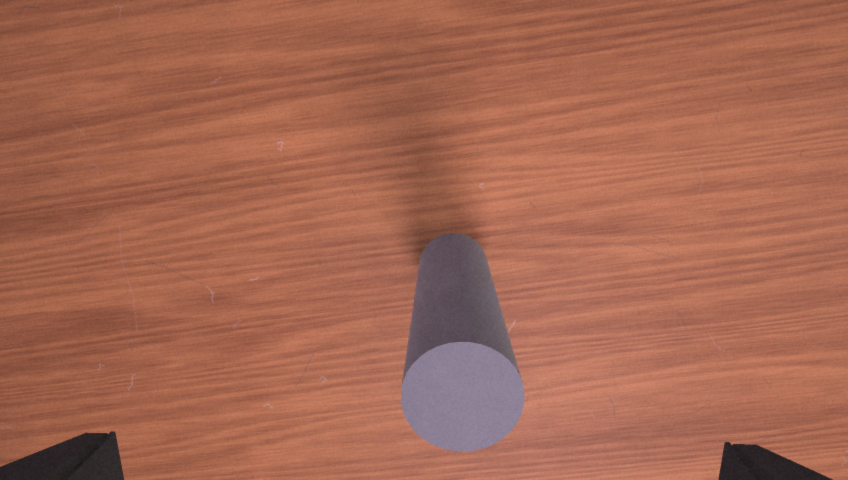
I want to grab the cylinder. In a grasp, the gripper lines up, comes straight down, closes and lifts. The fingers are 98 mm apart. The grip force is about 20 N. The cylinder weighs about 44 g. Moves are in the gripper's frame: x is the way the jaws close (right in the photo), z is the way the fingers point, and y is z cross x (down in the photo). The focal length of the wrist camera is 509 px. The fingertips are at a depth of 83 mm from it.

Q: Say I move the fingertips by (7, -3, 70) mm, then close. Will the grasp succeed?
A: Yes.

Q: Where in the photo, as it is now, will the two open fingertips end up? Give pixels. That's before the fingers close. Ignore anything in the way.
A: (285, 294) and (619, 296)

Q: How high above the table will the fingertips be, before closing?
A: 47 mm

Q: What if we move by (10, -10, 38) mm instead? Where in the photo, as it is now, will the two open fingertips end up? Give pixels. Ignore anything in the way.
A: (258, 314) and (683, 318)

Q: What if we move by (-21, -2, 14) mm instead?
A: (54, 401) and (565, 409)

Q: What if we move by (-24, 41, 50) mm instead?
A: (166, 464) and (514, 471)

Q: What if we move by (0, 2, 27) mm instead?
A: (196, 386) and (651, 392)
